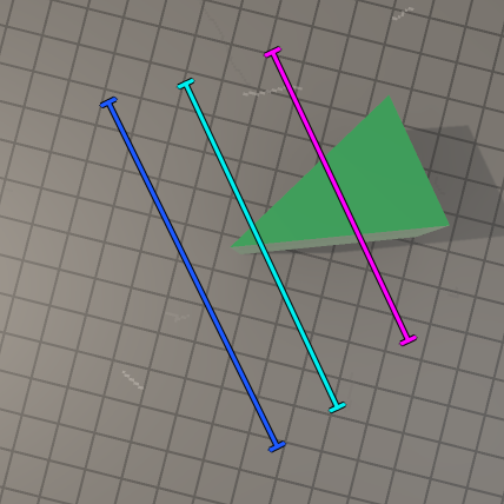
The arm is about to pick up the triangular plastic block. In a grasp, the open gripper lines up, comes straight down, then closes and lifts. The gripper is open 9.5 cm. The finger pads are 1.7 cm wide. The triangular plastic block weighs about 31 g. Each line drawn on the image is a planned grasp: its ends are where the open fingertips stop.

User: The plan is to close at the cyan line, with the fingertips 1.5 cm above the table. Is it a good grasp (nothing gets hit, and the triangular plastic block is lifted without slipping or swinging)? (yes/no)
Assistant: yes
